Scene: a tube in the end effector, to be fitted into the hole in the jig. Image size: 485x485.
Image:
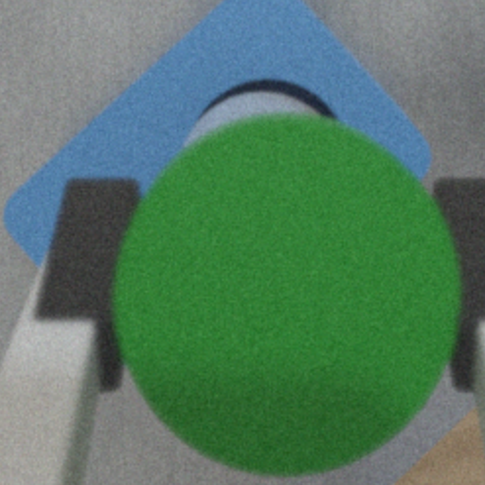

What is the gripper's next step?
Tilt the tube's rear end 2.5° left and 2.9° down in the image, pivoting on its leading end. Move the tube 1 mm right and 1 mm up in the image. Then guide it straight in.
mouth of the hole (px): (267, 162)
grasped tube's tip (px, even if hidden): (261, 178)
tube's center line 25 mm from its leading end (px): (267, 202)
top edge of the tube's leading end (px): (261, 100)
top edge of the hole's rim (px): (267, 78)
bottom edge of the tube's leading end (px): (261, 257)
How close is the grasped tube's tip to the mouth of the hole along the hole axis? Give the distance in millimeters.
Unclear when looking along the axis: about 0 to 19 mm. A look from the side would settle it.
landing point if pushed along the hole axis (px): (262, 165)
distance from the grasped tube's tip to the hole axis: 1 mm
